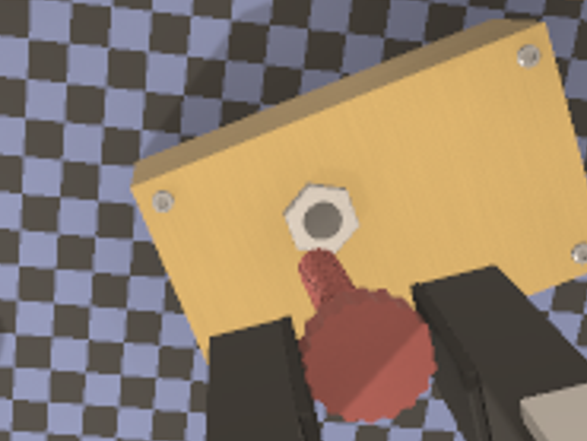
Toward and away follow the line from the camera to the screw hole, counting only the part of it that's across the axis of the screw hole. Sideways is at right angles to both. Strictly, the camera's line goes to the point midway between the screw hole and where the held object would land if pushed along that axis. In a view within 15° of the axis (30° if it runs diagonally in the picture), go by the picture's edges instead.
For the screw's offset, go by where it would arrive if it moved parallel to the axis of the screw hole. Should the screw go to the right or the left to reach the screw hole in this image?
The right
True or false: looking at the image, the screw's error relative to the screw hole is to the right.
False
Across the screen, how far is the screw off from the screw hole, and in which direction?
5.7 mm to the left
